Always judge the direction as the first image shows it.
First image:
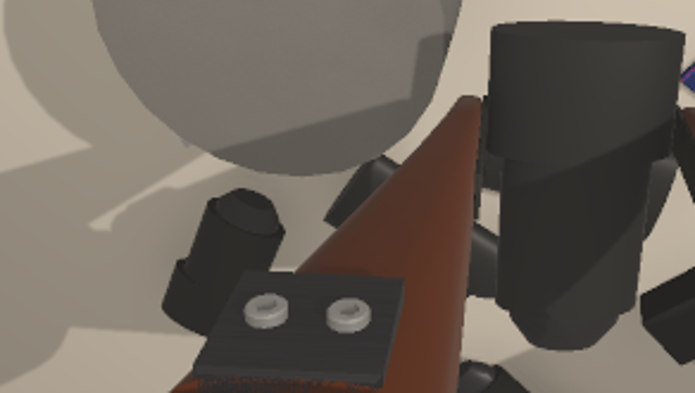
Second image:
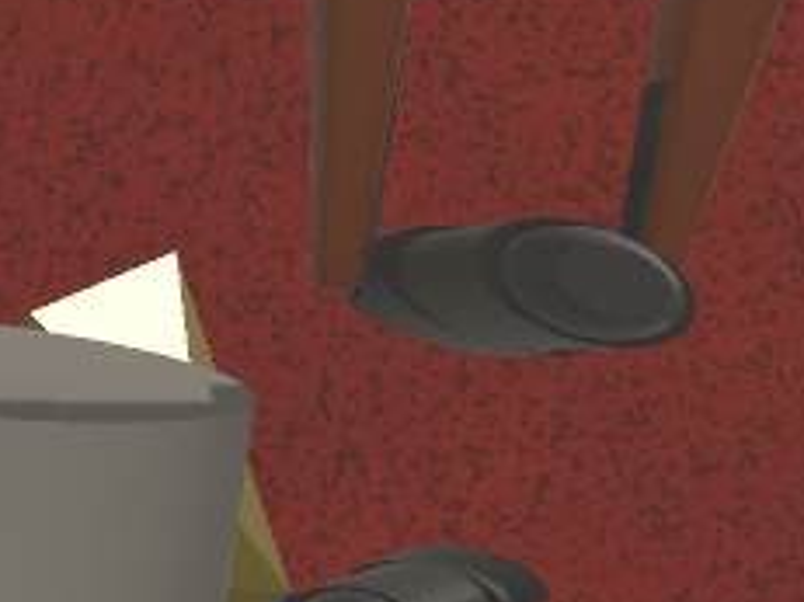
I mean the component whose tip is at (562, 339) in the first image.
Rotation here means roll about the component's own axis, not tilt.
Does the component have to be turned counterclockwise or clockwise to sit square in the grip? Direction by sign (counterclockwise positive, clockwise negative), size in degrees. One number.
-5
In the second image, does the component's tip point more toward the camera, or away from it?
toward
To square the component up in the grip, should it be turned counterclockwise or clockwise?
clockwise
